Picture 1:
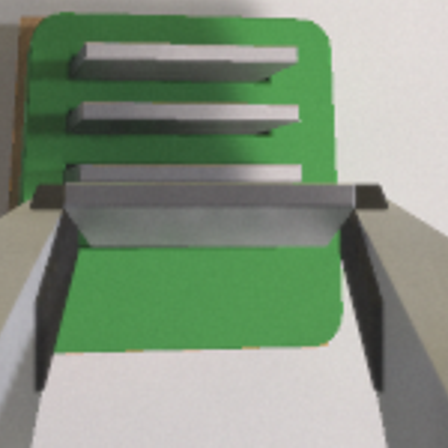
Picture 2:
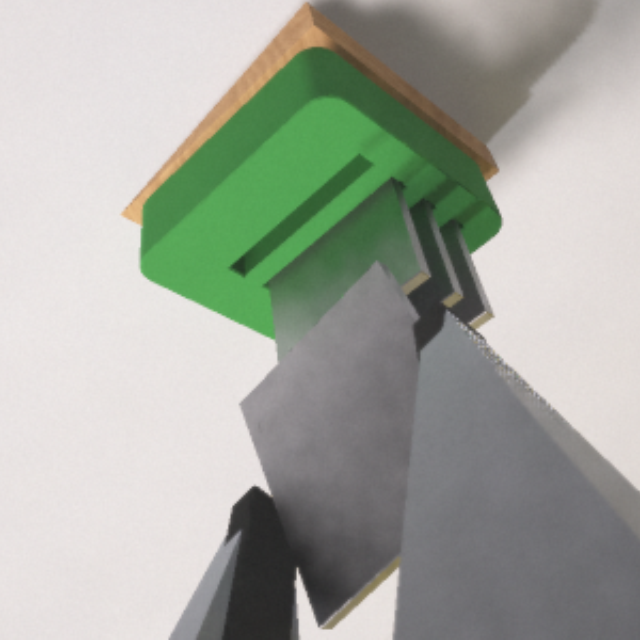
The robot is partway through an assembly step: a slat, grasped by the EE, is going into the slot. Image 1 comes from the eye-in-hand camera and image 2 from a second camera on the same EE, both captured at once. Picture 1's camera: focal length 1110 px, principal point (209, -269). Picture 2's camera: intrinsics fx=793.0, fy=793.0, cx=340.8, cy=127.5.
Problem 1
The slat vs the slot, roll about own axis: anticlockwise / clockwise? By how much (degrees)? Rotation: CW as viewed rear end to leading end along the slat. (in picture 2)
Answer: Clockwise, 0.9 deg
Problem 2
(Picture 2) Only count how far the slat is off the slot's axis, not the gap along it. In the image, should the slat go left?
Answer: No
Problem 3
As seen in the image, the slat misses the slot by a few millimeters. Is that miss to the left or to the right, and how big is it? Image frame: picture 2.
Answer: To the left, 1.4 mm
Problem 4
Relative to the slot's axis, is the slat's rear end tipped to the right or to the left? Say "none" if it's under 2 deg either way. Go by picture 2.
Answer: Right
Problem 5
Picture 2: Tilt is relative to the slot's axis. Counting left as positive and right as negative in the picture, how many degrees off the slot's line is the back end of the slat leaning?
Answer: -13.3°
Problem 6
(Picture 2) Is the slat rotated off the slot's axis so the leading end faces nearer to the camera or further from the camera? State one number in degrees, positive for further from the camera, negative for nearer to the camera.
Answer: 0.6
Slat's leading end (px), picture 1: (209, 237)
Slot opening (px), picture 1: (169, 234)
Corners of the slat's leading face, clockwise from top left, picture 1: (92, 227), (325, 227), (326, 246), (91, 246)
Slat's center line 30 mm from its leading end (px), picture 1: (209, 204)
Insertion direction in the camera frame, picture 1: [-0.18, 0.39, 0.90]
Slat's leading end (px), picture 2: (311, 335)
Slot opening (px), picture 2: (299, 218)
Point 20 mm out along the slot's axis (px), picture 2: (314, 301)
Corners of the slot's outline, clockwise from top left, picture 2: (229, 268), (359, 154), (375, 165), (245, 276)
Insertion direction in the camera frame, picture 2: [-0.16, -0.60, 0.78]
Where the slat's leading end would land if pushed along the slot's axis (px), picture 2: (293, 224)
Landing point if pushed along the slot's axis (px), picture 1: (180, 233)
